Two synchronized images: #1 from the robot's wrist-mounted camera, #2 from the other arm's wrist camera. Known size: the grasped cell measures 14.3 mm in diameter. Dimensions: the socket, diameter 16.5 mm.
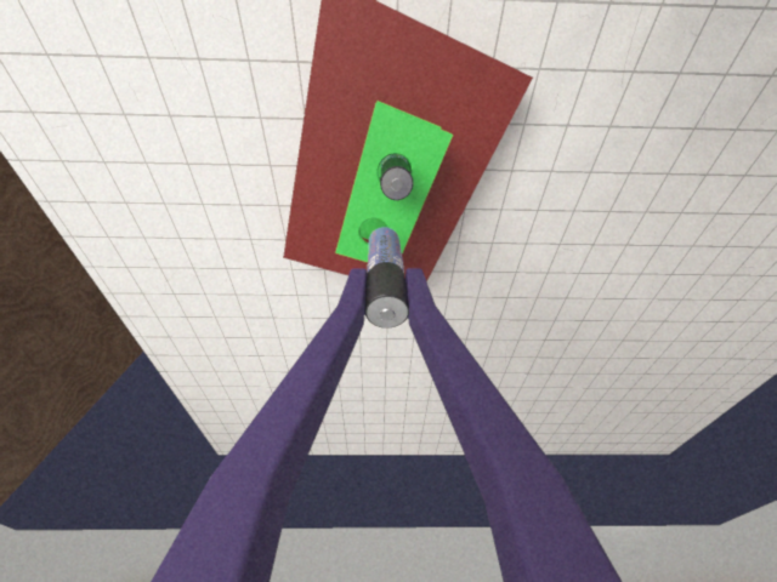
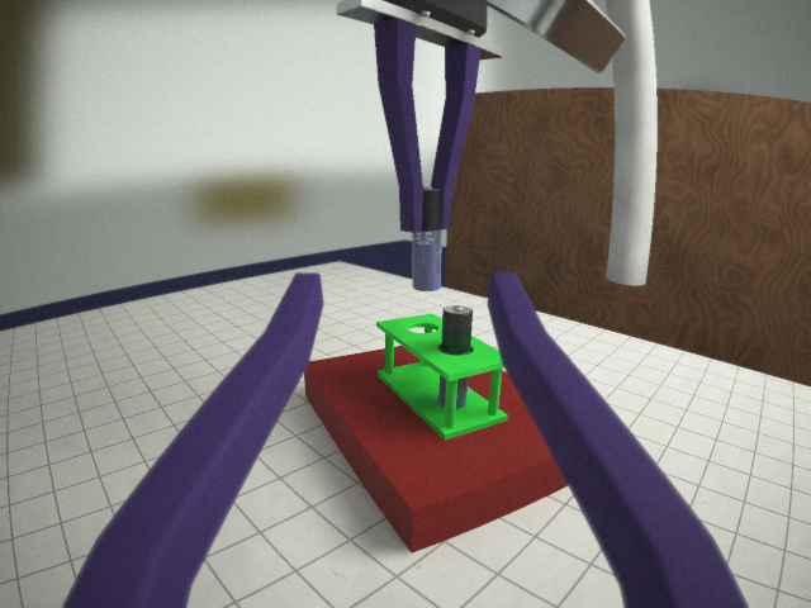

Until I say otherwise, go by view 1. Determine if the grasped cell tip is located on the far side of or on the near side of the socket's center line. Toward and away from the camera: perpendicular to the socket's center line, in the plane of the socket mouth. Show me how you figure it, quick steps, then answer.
View 1: tip at (384,241), socket at (374,233)
View 2: tip at (426,288), socket at (422,327)
Let g be the gap along the axis, d the offset away from view 1's camera, and s the offset to the right in view 1
s ≈ 5.1 mm
In view 1 it looks 3.4 mm out along the axis: 0.41 g + 0.91 d - 0.04 s = 3.4
In view 2 it looks 20.0 mm out along the axis: 0.94 g + 0.23 d - 0.25 s = 20.0
Solving: g = 24.3 mm, d = -7.0 mm
So: near side

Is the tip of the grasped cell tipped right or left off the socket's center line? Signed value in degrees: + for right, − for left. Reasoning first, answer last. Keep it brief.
Tip at (384,241)
50 mm back along its center line: (387,313)
If it were straight, that would be at (384,311)
The difference has a component of 2.5 px right
At about 3.15 px/mm, that's 2.5 / 3.15 = 0.8 mm
Its tail end leans asin(0.8 / 50) = 1° that way, so its tip points left
So: -1

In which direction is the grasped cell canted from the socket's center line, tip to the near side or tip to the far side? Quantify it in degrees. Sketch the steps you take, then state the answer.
If it were straight, the grasped cell would be seen about 26° from end-on
It's seen about 27° from end-on
Its tail end leans 27 - 26 = 1° to the far side, so its tip points to the near side
So: near side, 1 degree

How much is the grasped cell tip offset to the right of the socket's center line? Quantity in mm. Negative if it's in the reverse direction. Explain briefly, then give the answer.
Tip at (384,241), socket at (374,233)
Gap along the axis ≈ 24.4 mm
Pushed straight in, it lands at (384,221)
Its miss has a component of 9.4 px right
Scale that way ≈ 1.84 px/mm
Offset = 9.4 / 1.84 = 5.1 mm
So: 5.1
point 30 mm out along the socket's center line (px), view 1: (372,260)
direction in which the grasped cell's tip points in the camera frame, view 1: [-0.03, -0.59, 0.81]
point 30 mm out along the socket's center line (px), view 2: (423,273)
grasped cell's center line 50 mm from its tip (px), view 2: (427,189)
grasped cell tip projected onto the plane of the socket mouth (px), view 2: (425,332)
